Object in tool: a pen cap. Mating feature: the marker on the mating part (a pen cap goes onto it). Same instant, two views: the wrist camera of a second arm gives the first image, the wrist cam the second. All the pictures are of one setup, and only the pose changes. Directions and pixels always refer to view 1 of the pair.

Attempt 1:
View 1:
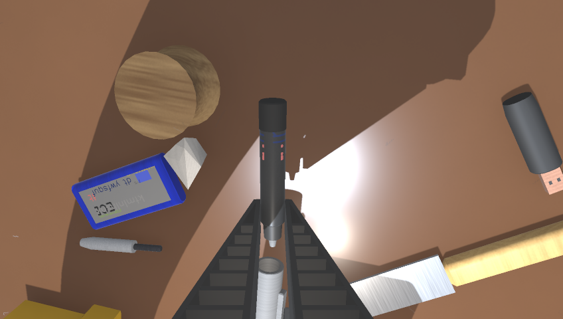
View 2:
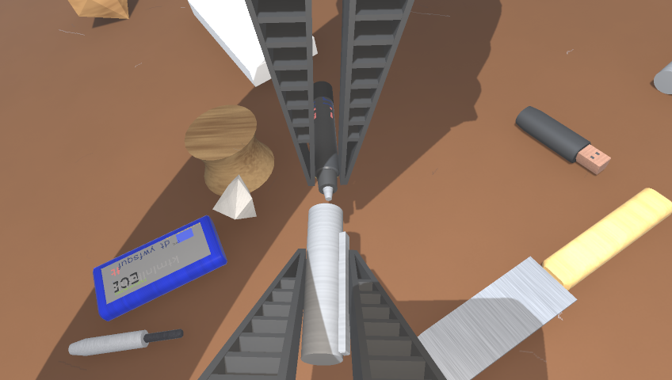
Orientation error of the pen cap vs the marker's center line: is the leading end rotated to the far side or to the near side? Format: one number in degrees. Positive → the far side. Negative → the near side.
0.2
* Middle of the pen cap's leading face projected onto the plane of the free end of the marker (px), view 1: [269, 249]

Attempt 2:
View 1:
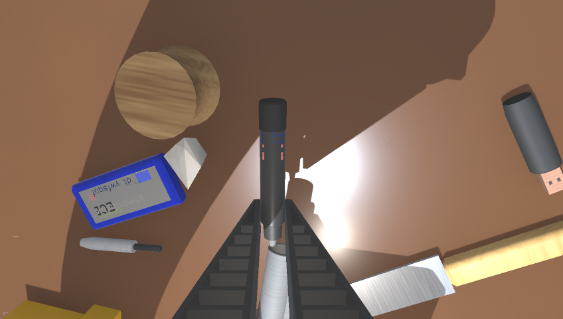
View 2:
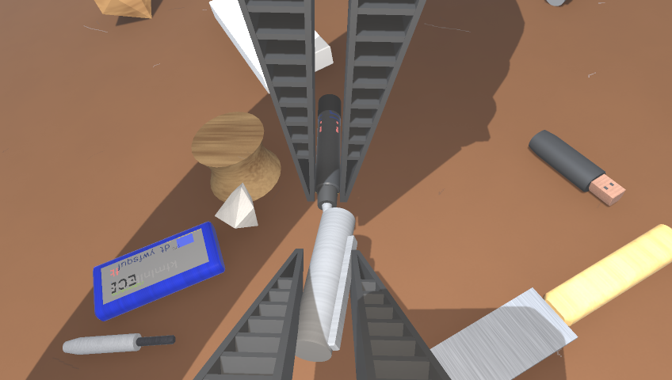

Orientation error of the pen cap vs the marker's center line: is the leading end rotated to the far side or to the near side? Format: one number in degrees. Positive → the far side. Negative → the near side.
9.0
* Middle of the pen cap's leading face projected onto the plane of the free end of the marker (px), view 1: [283, 246]

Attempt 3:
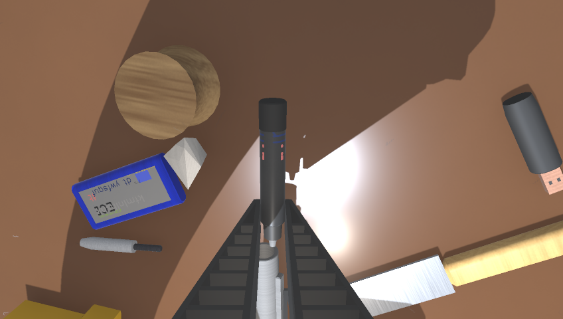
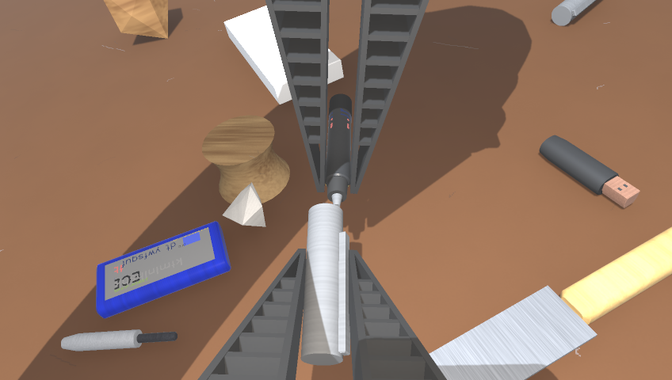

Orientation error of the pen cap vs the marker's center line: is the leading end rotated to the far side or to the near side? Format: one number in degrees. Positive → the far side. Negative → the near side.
-5.2
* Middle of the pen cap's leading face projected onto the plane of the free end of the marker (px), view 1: [263, 245]
